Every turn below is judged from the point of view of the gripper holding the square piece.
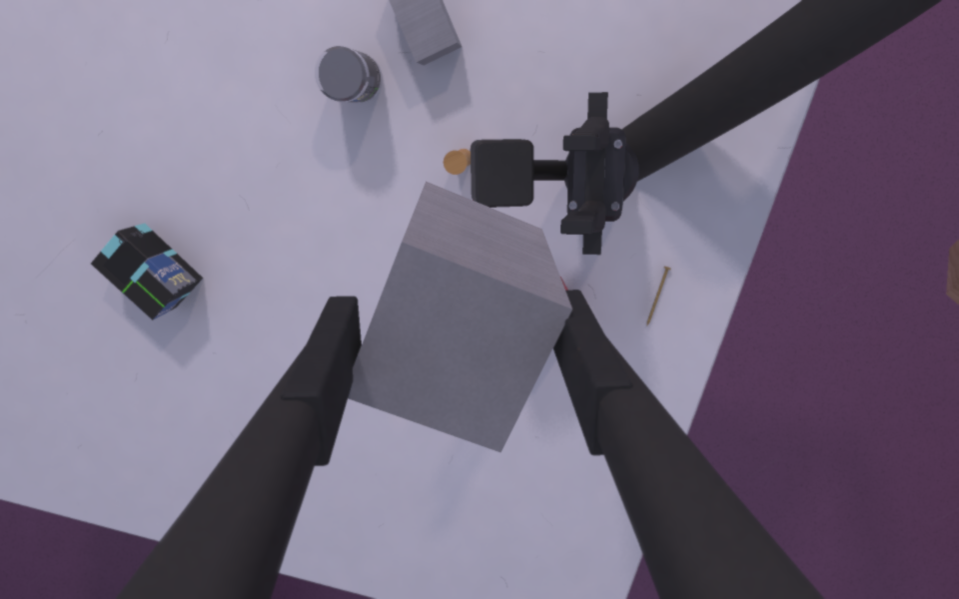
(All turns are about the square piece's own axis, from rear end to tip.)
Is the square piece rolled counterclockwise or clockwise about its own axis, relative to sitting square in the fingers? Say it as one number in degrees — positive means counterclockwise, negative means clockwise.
-23
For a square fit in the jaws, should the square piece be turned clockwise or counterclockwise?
Counterclockwise
